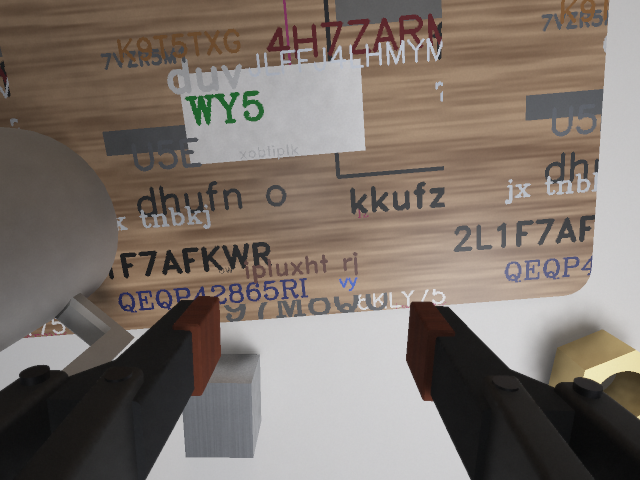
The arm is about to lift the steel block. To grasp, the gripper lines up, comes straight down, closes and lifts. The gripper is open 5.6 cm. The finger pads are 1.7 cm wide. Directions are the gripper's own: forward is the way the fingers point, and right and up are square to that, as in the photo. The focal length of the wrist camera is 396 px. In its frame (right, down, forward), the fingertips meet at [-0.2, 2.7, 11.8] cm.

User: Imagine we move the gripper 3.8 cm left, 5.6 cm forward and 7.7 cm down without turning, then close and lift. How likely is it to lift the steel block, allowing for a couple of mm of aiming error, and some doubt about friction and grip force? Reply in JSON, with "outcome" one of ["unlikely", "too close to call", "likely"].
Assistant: {"outcome": "likely"}
